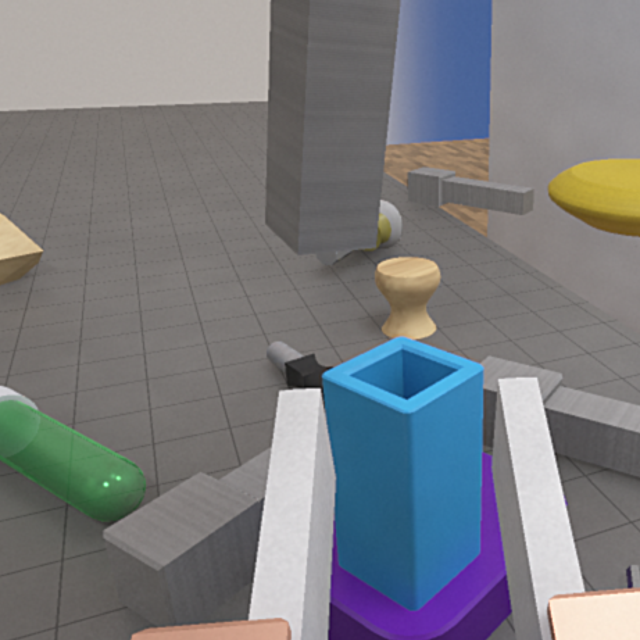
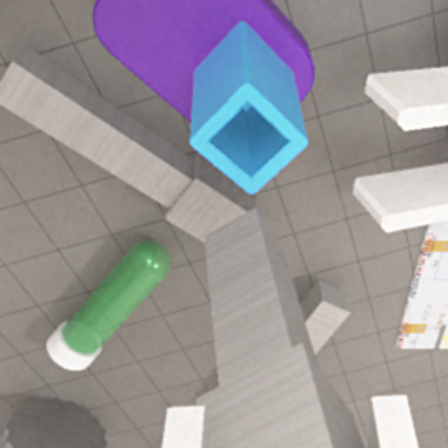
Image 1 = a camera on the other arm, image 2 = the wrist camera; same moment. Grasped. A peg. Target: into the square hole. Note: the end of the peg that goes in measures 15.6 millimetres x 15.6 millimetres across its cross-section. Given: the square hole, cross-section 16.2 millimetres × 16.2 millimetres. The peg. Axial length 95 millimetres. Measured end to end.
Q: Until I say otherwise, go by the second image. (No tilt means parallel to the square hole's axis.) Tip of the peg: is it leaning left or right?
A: Left.

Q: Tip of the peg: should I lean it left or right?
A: Right.

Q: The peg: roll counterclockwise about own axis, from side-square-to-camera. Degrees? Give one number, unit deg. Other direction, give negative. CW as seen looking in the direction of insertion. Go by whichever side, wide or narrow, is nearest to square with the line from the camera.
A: +21

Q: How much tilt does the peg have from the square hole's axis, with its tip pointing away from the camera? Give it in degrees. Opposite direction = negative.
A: +8

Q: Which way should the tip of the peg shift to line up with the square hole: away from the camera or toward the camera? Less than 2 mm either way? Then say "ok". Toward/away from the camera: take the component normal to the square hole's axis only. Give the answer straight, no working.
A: Toward

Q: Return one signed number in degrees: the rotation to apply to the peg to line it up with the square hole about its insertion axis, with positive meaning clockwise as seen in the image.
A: -17

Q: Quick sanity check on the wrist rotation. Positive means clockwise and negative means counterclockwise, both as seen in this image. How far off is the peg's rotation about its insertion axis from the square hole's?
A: 17°
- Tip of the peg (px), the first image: (320, 235)
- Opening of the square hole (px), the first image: (404, 369)
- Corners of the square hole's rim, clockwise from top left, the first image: (347, 372), (401, 345), (459, 367), (406, 397)
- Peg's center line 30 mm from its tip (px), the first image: (330, 71)
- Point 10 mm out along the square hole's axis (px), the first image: (402, 325)
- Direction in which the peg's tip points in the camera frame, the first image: [-0.16, 0.87, 0.46]
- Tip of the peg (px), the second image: (245, 244)
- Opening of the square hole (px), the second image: (249, 143)
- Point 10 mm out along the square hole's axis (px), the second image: (251, 160)
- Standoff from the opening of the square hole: 28.2 mm
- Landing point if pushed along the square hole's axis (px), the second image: (242, 190)
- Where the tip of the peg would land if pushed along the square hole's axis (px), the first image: (330, 367)
